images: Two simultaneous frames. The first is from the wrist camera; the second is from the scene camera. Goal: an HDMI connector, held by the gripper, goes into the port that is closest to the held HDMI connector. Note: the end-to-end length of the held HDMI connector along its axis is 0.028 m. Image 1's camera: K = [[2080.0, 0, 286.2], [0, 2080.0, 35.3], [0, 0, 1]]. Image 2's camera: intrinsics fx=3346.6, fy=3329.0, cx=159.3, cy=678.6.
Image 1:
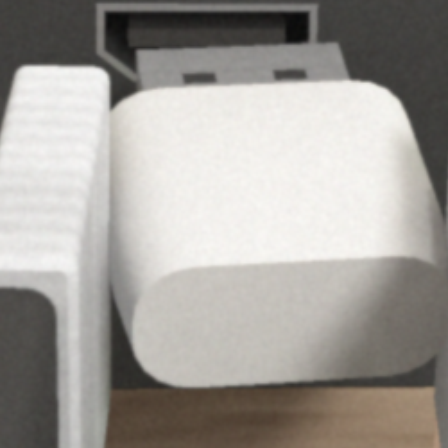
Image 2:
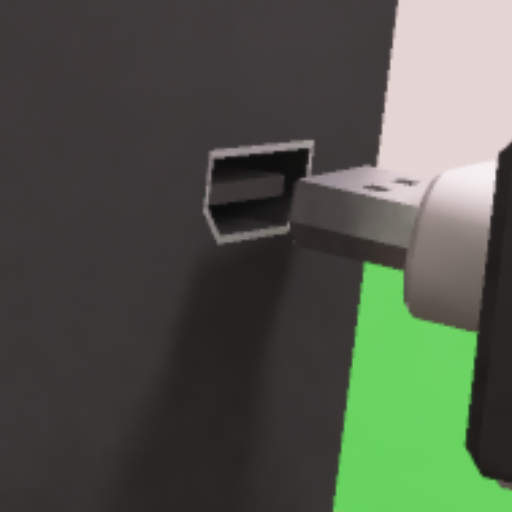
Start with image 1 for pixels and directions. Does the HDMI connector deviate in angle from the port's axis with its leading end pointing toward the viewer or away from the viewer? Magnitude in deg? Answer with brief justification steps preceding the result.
If it were straight, the HDMI connector would be seen about 27° from end-on
It's seen about 32° from end-on
Its tail end leans 32 - 27 = 5° away from the viewer, so its leading end points toward the viewer
Answer: toward, 5 deg

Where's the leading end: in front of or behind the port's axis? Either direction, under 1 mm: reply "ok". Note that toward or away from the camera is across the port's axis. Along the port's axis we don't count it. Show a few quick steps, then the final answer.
Image 1: leading end at [236, 72], port at [206, 43]
Image 2: leading end at [323, 205], port at [257, 191]
Let g be the gap along the axis, d the offset away from image 1's camera, and s the offset to the right in image 1
s ≈ 2.0 mm
In image 1 it looks 2.1 mm out along the axis: 0.44 g + 0.9 d - 0.01 s = 2.1
In image 2 it looks 4.4 mm out along the axis: 0.91 g + 0.07 d + 0.41 s = 4.4
Solving: g = 3.9 mm, d = 0.4 mm
Answer: ok

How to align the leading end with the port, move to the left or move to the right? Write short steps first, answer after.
Leading end at [236, 72], port at [206, 43]
Gap along the axis ≈ 3.9 mm
Pushed straight in, it lands at [235, 48]
Its miss has a component of 28.1 px to the right
Scale that way ≈ 14.0 px/mm
Offset = 28.1 / 14.0 = 2.0 mm
Answer: left

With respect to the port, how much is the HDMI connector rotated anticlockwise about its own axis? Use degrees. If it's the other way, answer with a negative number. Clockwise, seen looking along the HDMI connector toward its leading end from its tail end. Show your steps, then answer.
Across its leading end, its midline runs from [136, 76] to [335, 69]
Matched to the port, that would run from [136, 77] to [335, 68]
So it's rolled about 0°
Answer: 0

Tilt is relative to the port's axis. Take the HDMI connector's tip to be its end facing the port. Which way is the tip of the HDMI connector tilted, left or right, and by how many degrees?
Left, 5 degrees

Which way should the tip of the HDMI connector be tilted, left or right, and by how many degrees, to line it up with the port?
Right, 5 degrees

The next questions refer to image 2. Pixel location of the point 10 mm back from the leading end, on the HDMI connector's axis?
[467, 238]

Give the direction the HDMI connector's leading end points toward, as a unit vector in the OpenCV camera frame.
[-0.91, -0.26, 0.32]

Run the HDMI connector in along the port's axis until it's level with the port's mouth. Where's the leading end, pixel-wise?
[270, 196]

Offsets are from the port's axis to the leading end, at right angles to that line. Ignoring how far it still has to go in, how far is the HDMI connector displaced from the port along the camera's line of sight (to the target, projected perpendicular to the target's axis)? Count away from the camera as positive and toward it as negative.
+2.1 mm

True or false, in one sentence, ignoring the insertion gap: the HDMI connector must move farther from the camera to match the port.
False, it must not move farther from the camera.
